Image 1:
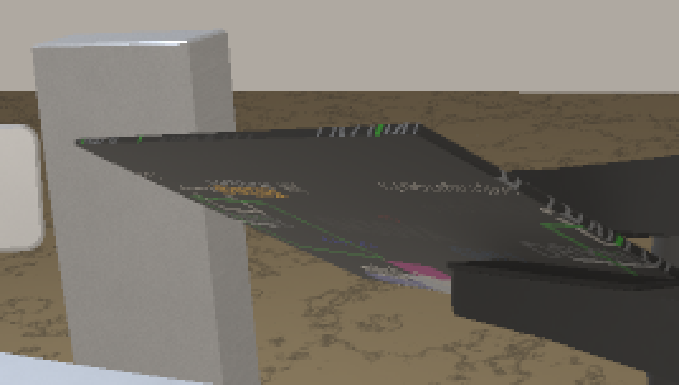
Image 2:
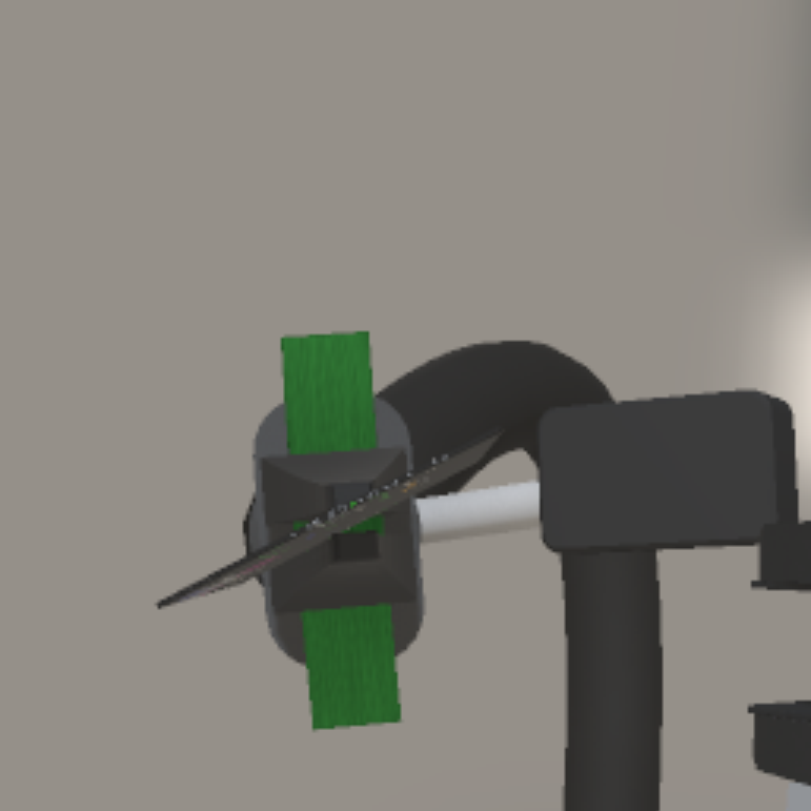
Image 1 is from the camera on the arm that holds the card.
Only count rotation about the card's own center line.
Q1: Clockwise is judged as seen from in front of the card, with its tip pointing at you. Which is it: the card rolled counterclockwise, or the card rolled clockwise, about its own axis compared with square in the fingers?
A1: Counterclockwise

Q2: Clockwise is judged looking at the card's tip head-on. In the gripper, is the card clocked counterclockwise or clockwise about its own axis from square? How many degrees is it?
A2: 22° counterclockwise

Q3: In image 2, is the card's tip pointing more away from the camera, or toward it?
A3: Toward

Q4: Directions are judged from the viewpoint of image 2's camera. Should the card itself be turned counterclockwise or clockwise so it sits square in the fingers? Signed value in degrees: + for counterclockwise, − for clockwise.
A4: -22
